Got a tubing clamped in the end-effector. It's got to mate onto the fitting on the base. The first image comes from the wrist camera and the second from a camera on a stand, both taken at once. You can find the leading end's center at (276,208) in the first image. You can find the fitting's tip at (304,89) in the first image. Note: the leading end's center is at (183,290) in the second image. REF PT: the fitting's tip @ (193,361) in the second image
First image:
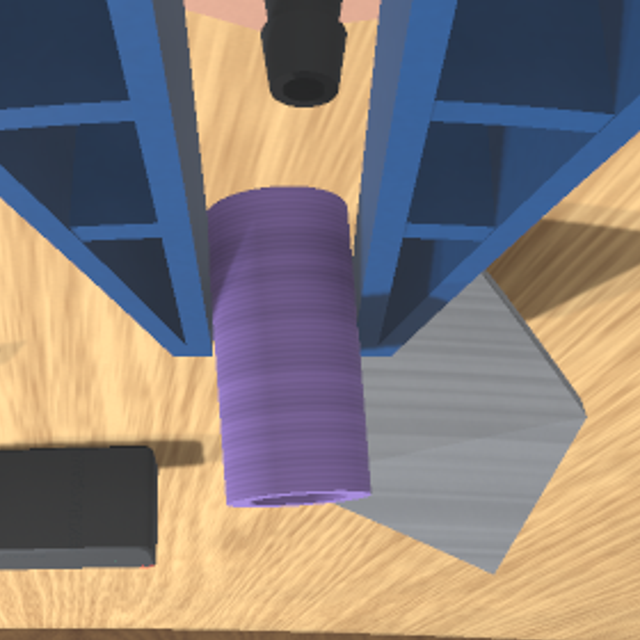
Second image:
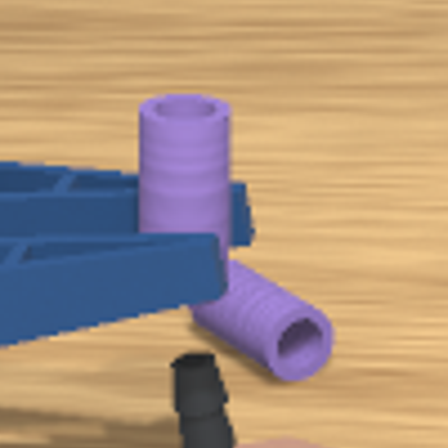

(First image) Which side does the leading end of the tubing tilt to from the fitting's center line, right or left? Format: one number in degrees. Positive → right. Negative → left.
-4.1
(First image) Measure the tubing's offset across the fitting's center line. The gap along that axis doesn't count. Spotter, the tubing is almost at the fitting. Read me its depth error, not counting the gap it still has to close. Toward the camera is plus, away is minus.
-1 mm
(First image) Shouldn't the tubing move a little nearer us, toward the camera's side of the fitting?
Yes
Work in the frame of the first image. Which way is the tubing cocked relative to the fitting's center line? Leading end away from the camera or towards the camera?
towards
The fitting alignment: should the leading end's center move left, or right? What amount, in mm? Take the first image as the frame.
right, 2 mm
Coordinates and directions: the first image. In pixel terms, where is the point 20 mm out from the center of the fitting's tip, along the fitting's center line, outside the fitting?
(305,291)
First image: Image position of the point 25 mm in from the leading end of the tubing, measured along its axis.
(298,498)
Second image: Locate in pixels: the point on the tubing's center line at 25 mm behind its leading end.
(185,110)
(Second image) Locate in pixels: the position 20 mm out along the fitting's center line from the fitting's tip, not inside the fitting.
(168,224)
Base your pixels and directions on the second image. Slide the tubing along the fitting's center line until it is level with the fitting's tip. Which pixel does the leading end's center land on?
(198,369)
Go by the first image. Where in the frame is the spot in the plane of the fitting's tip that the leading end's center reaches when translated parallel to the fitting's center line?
(276,97)
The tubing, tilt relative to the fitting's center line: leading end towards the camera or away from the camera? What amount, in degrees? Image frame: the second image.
towards, 1.1 degrees
